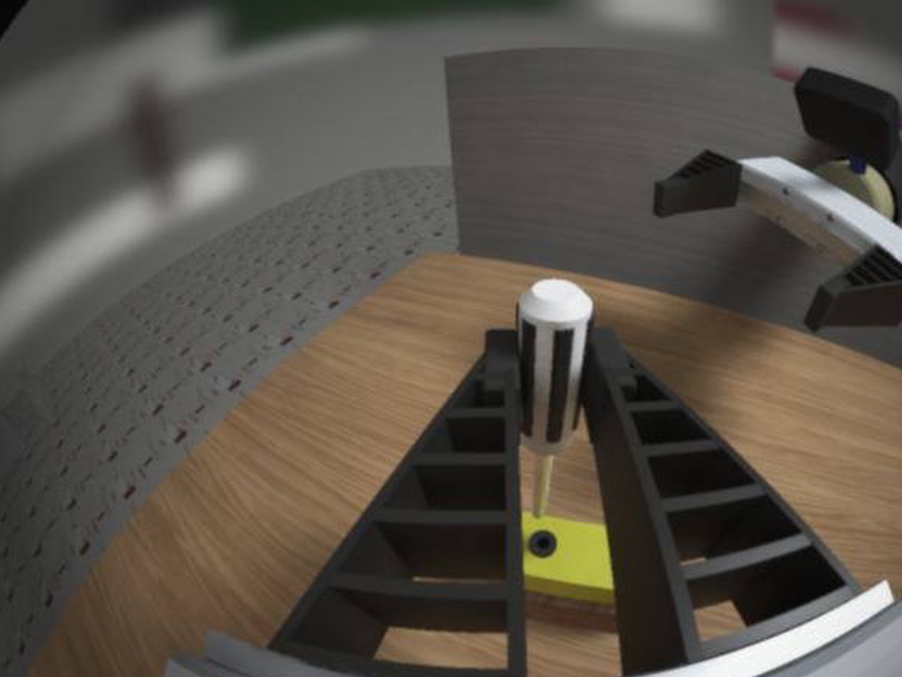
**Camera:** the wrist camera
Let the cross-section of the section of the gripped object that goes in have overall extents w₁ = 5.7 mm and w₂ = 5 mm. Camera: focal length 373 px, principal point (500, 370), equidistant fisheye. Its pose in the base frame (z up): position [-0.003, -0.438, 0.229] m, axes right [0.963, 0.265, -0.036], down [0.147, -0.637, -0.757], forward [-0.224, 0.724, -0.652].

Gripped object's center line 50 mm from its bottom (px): (545, 439)
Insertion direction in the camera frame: [0.04, 0.76, 0.65]

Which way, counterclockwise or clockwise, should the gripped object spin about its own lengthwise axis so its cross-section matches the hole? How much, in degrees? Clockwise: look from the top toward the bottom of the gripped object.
Can't tell exactly from this view: probably between 29.0° clockwise and 2.0° counterclockwise. A closer look or another angle would help.

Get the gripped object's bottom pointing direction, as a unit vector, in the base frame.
[0.00, -0.01, -1.00]
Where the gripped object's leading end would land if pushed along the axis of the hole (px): (537, 525)
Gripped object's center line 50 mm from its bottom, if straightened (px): (545, 439)

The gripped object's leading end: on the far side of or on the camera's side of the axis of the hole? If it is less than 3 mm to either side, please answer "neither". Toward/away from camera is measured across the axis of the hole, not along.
Far side

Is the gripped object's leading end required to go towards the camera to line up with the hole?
Yes

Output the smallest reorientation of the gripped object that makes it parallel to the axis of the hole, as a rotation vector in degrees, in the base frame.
[0, 0, 0]
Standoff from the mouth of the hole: 11.3 mm

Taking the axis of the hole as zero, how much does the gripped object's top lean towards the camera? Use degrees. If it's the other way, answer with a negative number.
-0.4

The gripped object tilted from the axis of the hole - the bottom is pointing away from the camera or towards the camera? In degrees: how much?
Towards, 0.4°

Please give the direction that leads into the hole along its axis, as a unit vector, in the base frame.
[0.00, 0.00, -1.00]
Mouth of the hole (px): (542, 542)
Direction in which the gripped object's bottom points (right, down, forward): [0.03, 0.76, 0.65]
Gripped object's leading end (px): (538, 514)
